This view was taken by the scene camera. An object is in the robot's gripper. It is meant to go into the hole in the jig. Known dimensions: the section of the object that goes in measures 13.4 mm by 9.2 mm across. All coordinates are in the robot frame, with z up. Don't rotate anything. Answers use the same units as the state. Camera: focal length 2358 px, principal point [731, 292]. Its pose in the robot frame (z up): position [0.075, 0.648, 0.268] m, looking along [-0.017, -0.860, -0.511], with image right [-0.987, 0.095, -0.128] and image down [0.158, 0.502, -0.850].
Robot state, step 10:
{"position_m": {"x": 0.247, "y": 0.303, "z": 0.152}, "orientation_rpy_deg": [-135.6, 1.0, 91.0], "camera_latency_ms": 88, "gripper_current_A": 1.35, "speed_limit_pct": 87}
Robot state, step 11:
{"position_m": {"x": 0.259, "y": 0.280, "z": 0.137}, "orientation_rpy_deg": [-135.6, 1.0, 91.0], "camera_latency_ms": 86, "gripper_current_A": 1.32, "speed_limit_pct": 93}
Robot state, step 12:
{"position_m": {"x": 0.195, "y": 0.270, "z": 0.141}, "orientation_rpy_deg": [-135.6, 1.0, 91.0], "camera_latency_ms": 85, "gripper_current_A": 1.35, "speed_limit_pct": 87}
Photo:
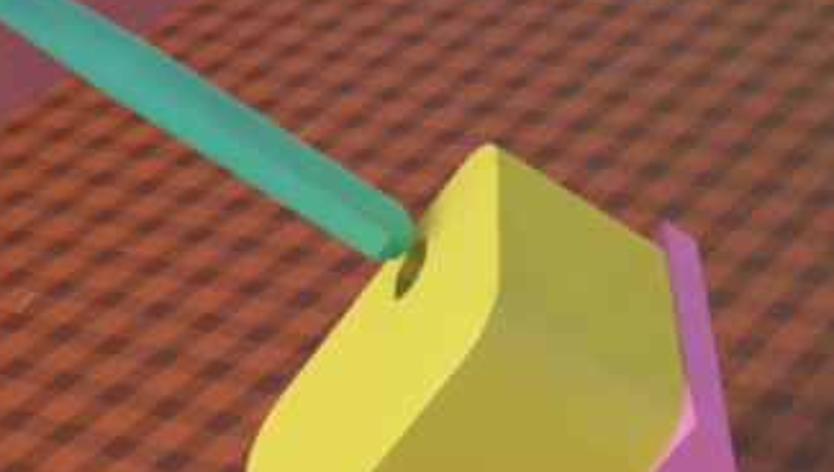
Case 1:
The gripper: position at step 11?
{"x": 0.259, "y": 0.280, "z": 0.137}
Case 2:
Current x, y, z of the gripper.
{"x": 0.195, "y": 0.270, "z": 0.141}
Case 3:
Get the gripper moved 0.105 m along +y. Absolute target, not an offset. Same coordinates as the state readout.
{"x": 0.195, "y": 0.375, "z": 0.141}
